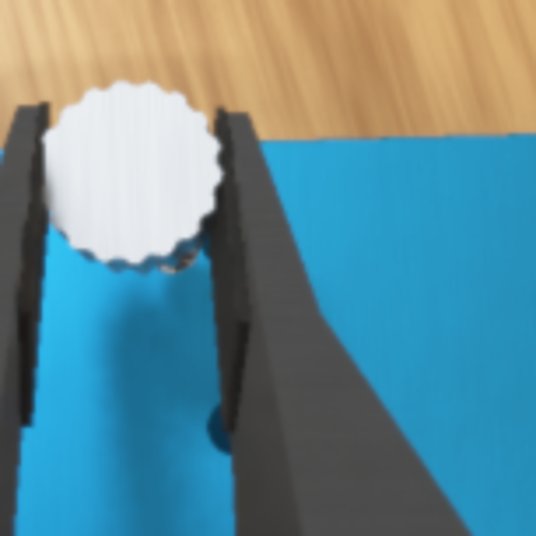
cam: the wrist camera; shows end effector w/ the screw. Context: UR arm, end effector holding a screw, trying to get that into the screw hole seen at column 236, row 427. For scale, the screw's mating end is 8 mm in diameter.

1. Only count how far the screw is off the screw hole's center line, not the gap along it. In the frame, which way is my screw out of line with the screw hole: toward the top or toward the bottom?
top
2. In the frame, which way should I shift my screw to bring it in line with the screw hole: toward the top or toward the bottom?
bottom
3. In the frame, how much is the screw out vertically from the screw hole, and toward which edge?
24.0 mm, toward the top edge
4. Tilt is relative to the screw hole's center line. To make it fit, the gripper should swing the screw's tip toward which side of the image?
Left
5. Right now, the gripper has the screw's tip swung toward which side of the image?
Right
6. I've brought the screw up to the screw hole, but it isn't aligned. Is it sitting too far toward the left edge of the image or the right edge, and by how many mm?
The left edge, 9.6 mm
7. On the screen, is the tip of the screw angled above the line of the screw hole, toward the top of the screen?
No
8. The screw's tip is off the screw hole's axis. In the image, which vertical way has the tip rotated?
Down
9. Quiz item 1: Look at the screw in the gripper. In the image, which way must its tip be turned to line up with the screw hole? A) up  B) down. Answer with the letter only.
A
